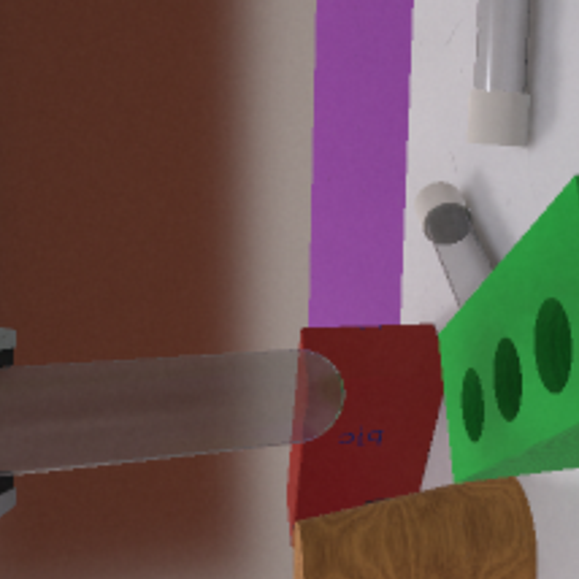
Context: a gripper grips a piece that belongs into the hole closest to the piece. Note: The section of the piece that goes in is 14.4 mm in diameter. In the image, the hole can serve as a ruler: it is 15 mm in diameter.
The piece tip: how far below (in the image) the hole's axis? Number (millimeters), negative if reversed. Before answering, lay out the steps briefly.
Tip at [342, 392], hole at [507, 379]
Gap along the axis ≈ 29.0 mm
Pushed straight in, it lands at [515, 380]
Its miss has a component of 1.7 px toward the bottom of the picture
Scale that way ≈ 5.74 px/mm
Offset = 1.7 / 5.74 = 0.3 mm
Answer: 0.3
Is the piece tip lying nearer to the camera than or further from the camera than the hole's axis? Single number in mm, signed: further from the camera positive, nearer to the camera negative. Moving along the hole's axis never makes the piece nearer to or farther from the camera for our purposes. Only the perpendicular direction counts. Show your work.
Tip at [342, 392], hole at [507, 379]
Gap along the axis ≈ 29.0 mm
Pushed straight in, it lands at [515, 380]
Its miss has a component of 8.8 px nearer to the camera
Scale that way ≈ 1.95 px/mm
Offset = 8.8 / 1.95 = 4.5 mm
Answer: -4.5
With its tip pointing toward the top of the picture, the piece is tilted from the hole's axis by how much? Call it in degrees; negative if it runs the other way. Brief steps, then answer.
Tip at [342, 392]
30 mm back along its center line: [123, 410]
If it were straight, that would be at [123, 407]
The difference has a component of 3.9 px toward the bottom of the picture
At about 7.17 px/mm, that's 3.9 / 7.17 = 0.5 mm
Its back end leans asin(0.5 / 30) = 1° that way, so its tip points toward the top of the picture
Answer: 1
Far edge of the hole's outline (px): [493, 380]
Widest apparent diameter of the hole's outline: 84 px
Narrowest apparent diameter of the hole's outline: 28 px
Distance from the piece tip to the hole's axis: 4.5 mm
